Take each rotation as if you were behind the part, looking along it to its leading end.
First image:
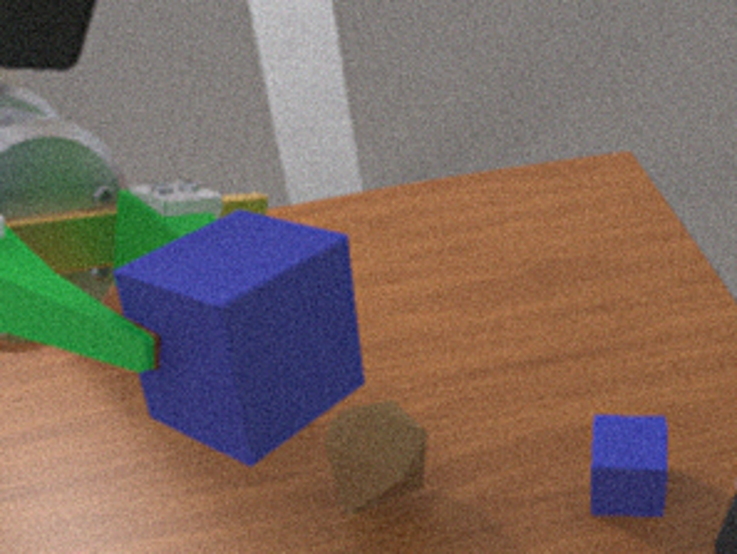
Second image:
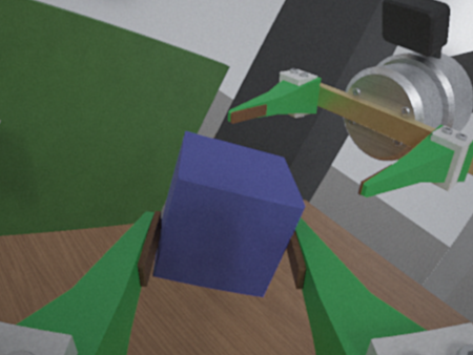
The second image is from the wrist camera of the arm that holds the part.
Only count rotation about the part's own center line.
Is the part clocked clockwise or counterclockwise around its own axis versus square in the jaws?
Clockwise
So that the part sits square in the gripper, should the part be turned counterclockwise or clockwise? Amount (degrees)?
15 deg counterclockwise
